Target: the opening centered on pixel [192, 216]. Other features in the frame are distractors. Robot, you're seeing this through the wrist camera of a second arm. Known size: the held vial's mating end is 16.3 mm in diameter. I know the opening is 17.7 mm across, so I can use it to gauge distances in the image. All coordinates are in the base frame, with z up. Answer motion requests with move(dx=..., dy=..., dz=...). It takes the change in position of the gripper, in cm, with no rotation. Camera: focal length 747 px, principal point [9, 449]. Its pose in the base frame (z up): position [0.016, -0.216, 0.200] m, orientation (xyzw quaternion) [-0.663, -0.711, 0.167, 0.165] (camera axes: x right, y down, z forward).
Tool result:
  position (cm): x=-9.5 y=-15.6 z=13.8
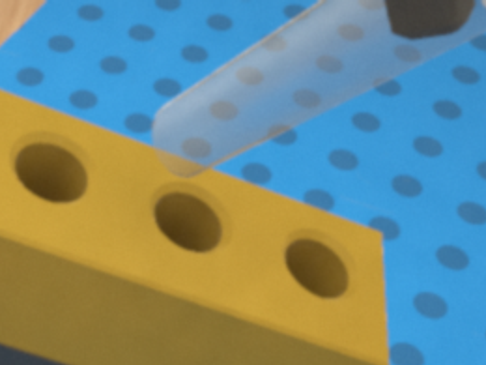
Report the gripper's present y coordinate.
-15.6
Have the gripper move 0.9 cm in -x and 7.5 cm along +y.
move(dx=-0.9, dy=7.5, dz=0.0)
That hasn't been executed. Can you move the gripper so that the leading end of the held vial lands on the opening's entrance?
move(dx=0.7, dy=0.6, dz=-1.5)
